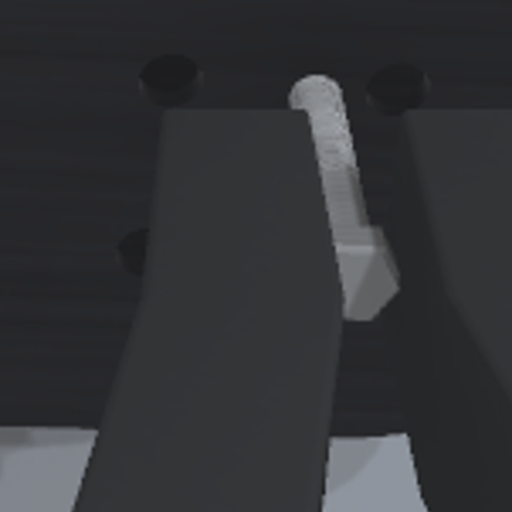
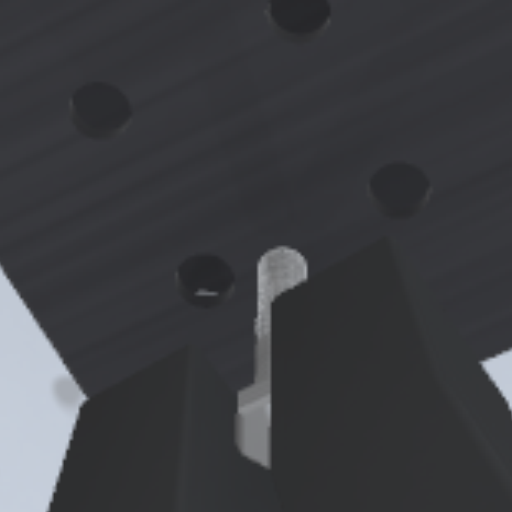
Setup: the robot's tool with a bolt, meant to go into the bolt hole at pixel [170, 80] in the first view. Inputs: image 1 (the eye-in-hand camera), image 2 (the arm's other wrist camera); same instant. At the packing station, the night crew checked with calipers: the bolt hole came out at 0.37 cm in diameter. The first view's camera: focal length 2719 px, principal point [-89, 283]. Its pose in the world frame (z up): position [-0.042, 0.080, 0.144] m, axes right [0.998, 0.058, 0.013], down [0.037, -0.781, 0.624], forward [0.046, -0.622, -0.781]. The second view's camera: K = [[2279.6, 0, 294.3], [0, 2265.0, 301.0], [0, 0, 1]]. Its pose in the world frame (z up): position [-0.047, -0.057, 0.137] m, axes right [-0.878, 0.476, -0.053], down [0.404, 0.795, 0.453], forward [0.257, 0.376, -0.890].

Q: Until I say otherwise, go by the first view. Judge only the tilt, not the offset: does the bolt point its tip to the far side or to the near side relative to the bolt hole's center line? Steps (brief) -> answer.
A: Tip at [314, 96]
10 mm back along its center line: [334, 192]
If it were straight, that would be at [338, 201]
The difference has a component of 9.0 px to the near side
At about 14.55 px/mm, that's 9.0 / 14.55 = 0.6 mm
Its tail end leans asin(0.6 / 10) = 3° that way, so its tip points to the far side
So: Far side
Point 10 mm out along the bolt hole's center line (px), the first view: [186, 183]
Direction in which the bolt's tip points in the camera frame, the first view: [0.01, -0.58, 0.82]
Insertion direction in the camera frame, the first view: [-0.01, -0.62, 0.78]
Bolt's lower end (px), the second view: [282, 268]
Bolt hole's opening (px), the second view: [399, 190]
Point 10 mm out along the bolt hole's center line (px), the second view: [397, 263]
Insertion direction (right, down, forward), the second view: [0.05, -0.45, 0.89]
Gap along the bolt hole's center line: 1.9 mm
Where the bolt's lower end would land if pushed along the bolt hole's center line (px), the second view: [284, 254]
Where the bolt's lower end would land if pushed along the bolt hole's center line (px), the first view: [310, 77]
